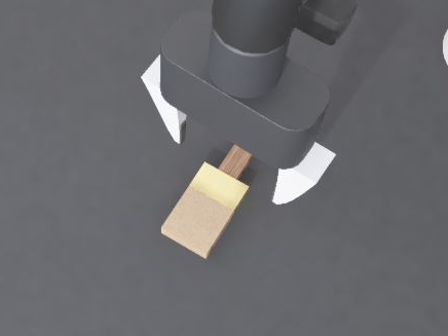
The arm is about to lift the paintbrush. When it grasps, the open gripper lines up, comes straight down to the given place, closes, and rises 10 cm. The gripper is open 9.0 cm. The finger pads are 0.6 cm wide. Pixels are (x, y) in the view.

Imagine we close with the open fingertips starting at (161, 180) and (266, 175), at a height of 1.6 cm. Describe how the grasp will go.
The fingers miss it, and close on air.
